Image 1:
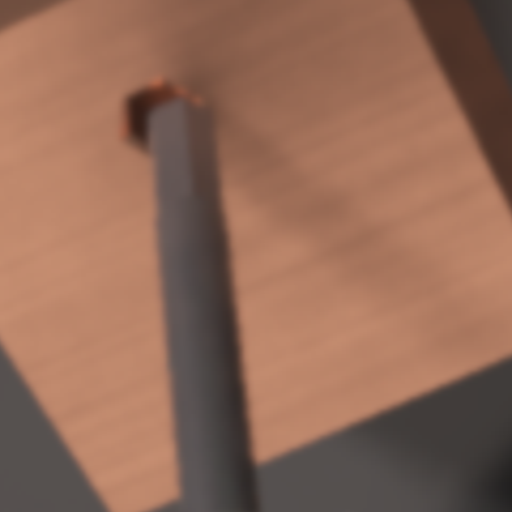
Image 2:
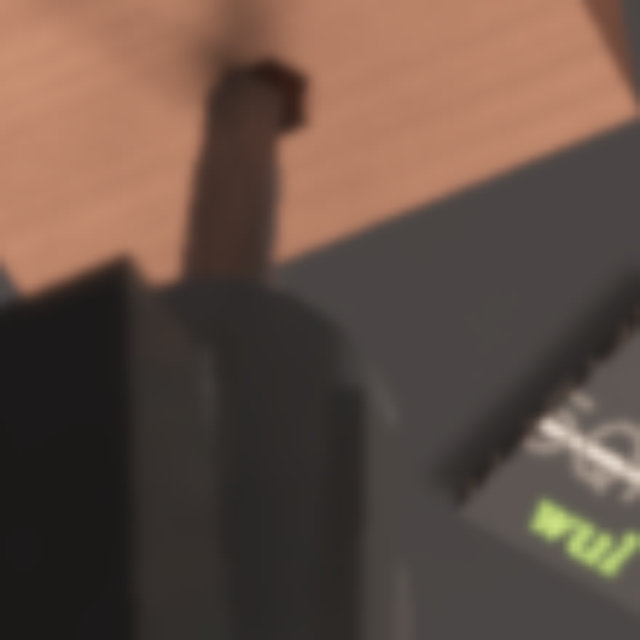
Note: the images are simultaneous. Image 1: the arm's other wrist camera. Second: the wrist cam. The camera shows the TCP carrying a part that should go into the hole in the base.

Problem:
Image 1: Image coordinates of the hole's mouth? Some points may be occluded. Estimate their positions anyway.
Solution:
(160, 120)
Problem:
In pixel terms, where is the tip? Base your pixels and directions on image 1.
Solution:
(180, 122)
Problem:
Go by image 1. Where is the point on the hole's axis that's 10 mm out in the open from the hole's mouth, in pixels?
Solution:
(160, 190)
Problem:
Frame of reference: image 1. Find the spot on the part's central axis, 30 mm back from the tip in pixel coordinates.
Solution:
(213, 443)
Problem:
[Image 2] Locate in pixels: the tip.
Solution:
(243, 111)
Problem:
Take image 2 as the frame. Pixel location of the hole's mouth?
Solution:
(267, 100)
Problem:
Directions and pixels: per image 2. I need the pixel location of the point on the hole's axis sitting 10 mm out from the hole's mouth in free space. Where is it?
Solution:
(272, 205)
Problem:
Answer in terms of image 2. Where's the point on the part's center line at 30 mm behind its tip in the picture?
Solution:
(222, 326)
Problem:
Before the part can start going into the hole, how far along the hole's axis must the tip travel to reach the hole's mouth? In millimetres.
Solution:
0.7 mm
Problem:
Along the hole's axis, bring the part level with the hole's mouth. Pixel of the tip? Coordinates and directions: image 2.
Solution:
(242, 104)
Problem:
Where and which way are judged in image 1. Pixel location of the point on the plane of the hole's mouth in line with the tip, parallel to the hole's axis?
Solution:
(180, 117)
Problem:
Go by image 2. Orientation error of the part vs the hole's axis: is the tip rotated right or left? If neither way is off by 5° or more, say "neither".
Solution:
neither
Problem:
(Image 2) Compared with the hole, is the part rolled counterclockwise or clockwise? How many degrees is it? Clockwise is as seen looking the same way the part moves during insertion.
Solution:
counterclockwise, 0.5°
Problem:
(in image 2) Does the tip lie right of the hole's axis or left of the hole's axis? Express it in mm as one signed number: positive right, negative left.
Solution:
-1.4
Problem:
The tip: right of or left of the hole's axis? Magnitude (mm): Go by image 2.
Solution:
left, 1.4 mm
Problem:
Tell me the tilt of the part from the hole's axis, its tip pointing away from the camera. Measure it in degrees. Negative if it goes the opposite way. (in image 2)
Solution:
14.5
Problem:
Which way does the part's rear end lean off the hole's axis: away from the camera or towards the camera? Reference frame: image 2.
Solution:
towards
